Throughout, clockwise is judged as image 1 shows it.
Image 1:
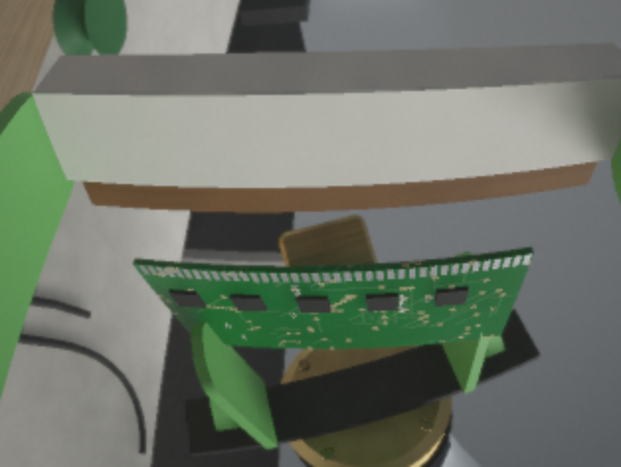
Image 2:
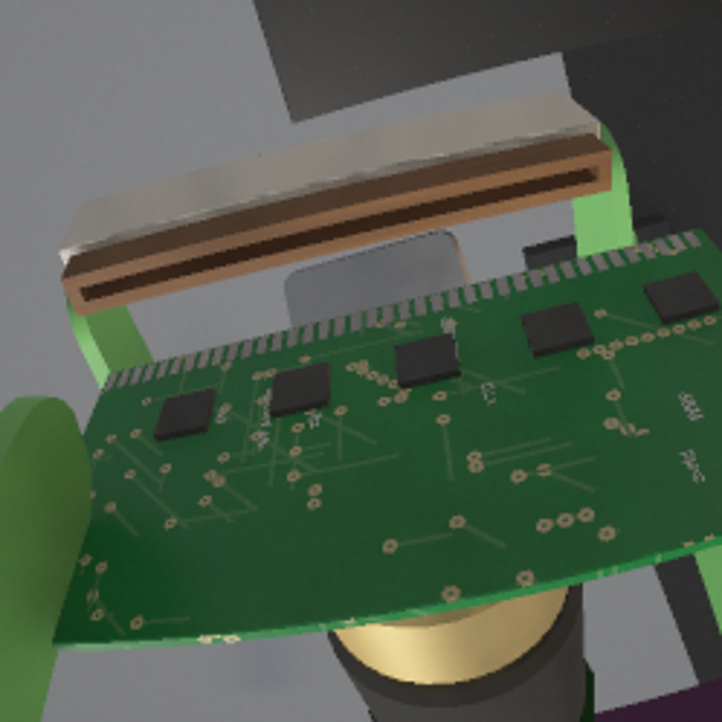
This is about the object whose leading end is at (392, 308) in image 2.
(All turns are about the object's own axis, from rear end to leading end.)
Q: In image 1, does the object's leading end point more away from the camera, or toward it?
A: Toward
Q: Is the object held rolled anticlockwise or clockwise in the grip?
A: Clockwise
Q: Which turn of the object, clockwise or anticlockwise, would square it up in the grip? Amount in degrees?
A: Anticlockwise, 16°
